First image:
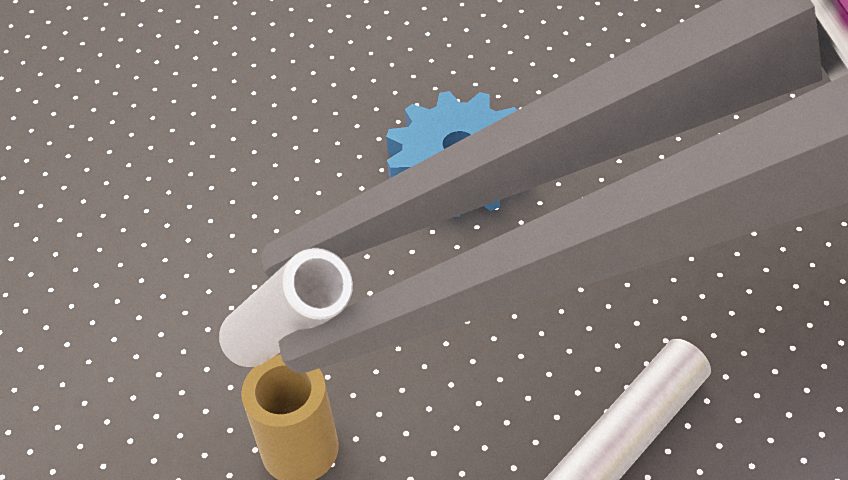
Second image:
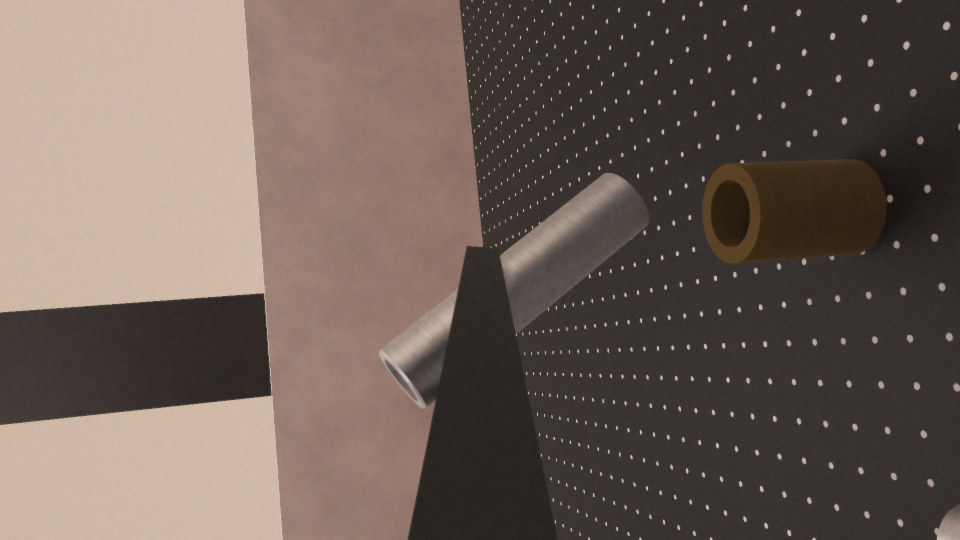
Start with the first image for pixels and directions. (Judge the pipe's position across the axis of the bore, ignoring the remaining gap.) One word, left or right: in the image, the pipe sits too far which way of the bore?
left

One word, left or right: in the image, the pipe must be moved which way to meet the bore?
right

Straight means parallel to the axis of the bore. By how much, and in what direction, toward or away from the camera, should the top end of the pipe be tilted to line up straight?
29.1° away from the camera

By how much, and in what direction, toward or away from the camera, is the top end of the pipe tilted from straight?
29.1° toward the camera

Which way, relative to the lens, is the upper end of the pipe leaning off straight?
Toward the lens

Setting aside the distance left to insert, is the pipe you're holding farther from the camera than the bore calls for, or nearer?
Farther

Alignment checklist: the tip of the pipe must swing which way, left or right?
right

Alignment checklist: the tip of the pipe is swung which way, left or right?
left
